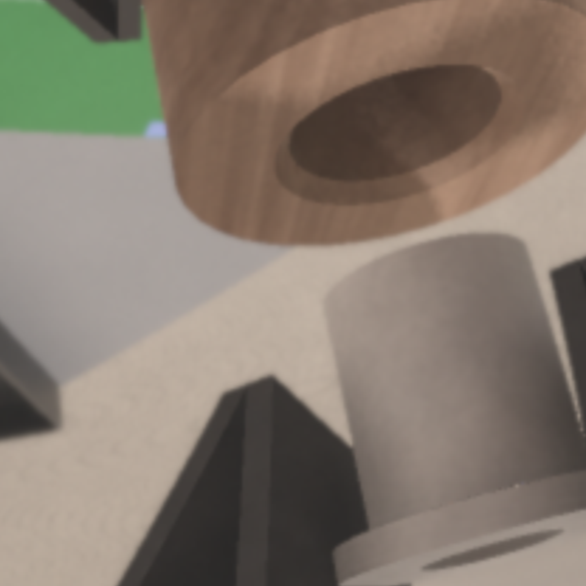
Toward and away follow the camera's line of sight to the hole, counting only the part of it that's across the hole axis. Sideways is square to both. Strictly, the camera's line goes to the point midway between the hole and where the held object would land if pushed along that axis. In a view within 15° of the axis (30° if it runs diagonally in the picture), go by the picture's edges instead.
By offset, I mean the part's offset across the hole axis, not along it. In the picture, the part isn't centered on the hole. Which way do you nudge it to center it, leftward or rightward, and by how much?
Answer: Rightward, 0.9 mm

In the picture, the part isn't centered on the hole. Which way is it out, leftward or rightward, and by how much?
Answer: Leftward, 0.9 mm

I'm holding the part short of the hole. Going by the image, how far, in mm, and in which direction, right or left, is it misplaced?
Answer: 0.9 mm, left

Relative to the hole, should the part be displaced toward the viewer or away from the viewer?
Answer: Toward the viewer
